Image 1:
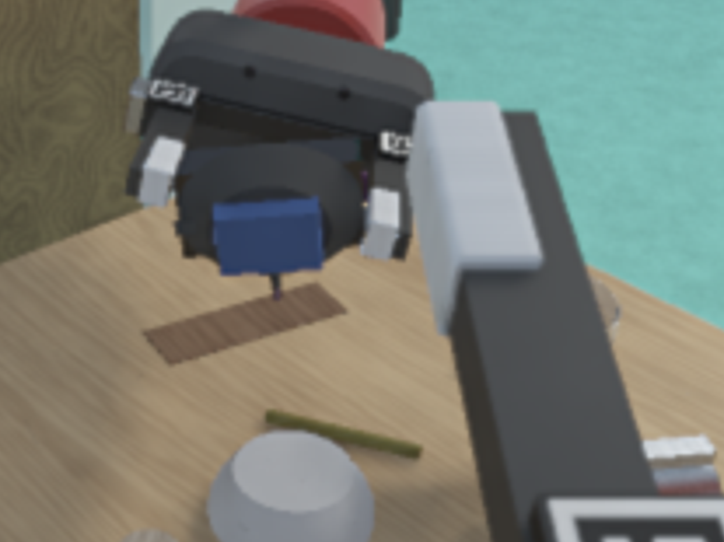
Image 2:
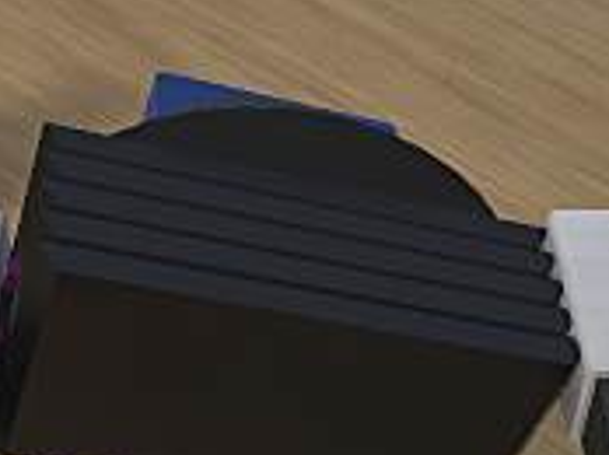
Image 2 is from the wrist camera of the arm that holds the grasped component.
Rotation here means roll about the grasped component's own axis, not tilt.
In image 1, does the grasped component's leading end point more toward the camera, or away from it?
Toward

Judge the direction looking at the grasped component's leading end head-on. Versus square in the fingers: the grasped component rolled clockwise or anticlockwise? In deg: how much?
18° anticlockwise
